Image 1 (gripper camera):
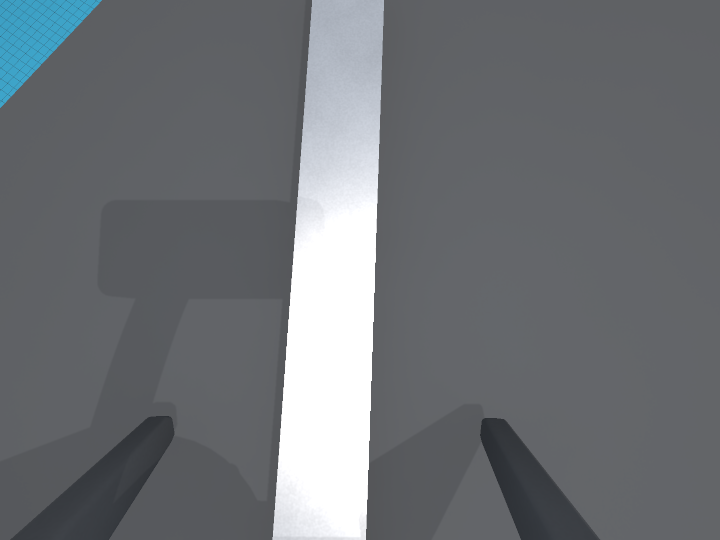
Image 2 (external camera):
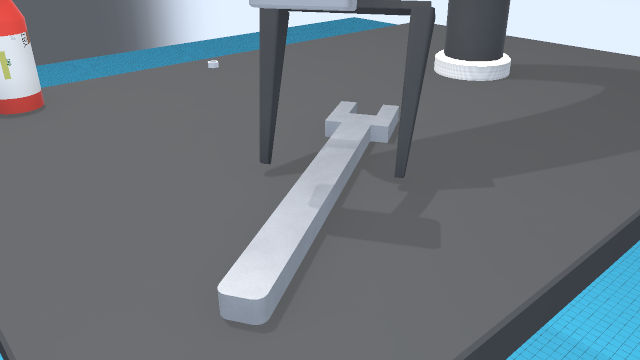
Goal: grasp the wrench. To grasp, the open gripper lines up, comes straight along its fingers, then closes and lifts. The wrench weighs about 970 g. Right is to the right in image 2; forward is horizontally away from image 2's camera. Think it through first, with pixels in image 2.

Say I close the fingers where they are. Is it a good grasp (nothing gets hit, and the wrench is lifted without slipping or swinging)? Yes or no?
Open fingertips: (269, 164) and (394, 177)
Their height above the table: 0.7 cm
Way in: clear.
The fingers overlap it by 1.0 cm from their tips.
Width at the pads: 2.4 cm
Once gripped, the pads press on it head-on.
Weight: about 970 g
Center of mass: (331, 168)
The pads can hold that.
Answer: Yes
